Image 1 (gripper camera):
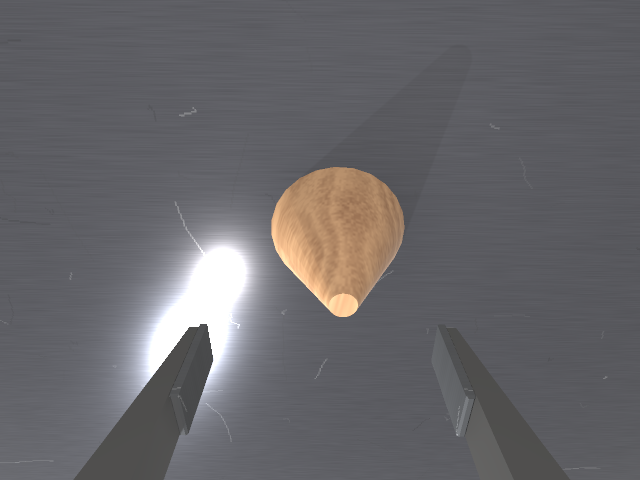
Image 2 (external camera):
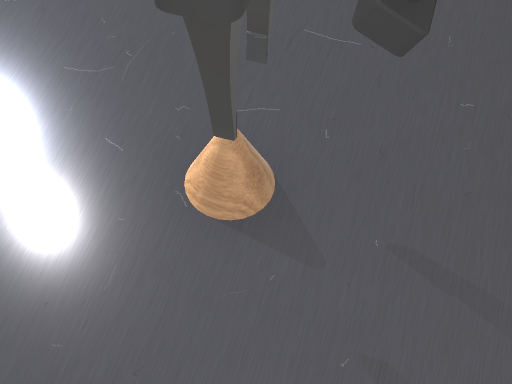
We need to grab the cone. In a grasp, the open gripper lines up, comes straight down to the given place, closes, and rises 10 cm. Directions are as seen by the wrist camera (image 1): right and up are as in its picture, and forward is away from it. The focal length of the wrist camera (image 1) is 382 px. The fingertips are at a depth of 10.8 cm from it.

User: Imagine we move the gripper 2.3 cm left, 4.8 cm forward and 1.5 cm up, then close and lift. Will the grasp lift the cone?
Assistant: No

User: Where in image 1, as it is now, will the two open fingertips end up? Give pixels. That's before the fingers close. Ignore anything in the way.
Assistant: (188, 274) and (342, 274)

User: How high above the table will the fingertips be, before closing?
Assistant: 3.5 cm

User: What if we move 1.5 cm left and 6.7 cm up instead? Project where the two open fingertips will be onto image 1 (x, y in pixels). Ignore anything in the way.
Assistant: (158, 104) and (381, 104)

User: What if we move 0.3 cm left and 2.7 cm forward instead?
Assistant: (224, 321) and (402, 321)

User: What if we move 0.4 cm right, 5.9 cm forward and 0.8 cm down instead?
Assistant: (258, 322) and (402, 323)
